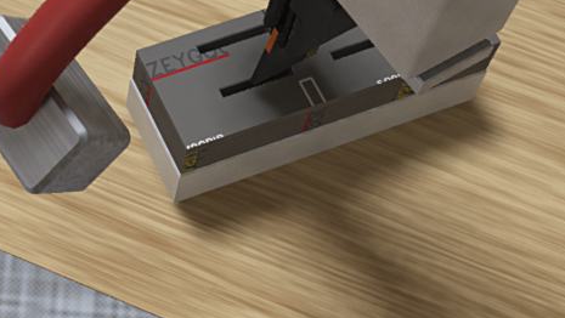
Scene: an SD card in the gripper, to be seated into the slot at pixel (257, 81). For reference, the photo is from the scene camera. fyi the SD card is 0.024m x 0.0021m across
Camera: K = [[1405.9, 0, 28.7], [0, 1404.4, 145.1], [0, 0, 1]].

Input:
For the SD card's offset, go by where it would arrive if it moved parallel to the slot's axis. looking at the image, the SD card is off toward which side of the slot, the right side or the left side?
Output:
the right side
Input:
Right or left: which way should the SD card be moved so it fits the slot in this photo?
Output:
left
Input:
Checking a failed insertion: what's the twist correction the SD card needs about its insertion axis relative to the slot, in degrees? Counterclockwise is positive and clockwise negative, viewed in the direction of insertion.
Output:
-9°
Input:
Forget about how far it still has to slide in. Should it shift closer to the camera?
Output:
Yes
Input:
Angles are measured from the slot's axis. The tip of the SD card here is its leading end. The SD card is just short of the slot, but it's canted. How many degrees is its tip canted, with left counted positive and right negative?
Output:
+5°
